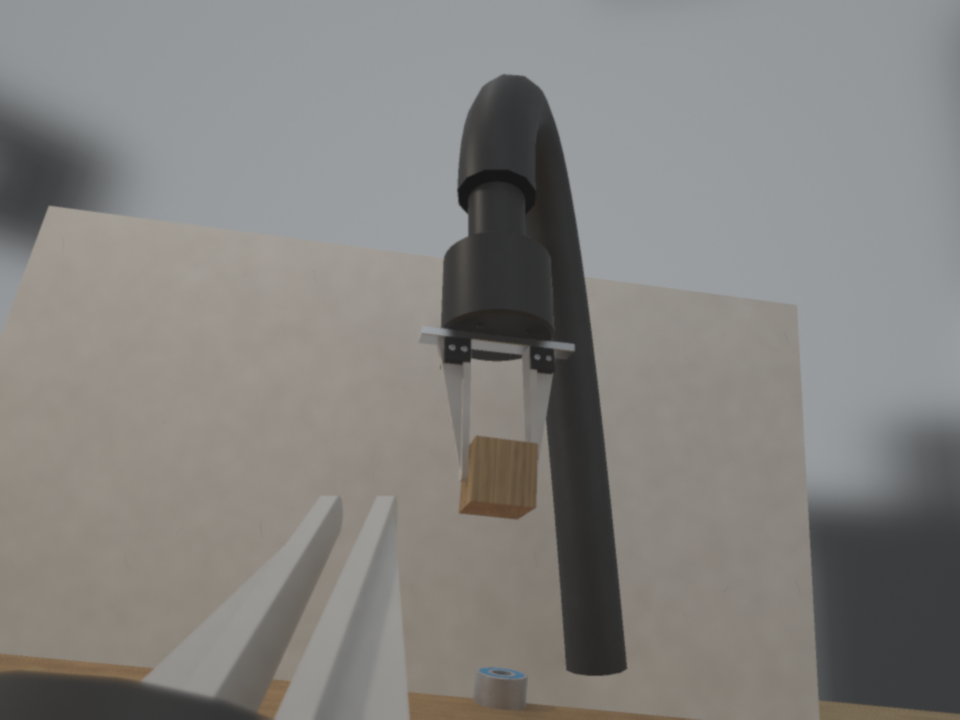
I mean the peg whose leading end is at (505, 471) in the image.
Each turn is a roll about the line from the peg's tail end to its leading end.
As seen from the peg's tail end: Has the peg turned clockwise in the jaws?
No
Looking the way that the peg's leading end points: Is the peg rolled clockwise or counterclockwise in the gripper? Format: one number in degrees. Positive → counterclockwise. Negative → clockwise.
+4
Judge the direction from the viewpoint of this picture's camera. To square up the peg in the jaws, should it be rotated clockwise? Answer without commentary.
No
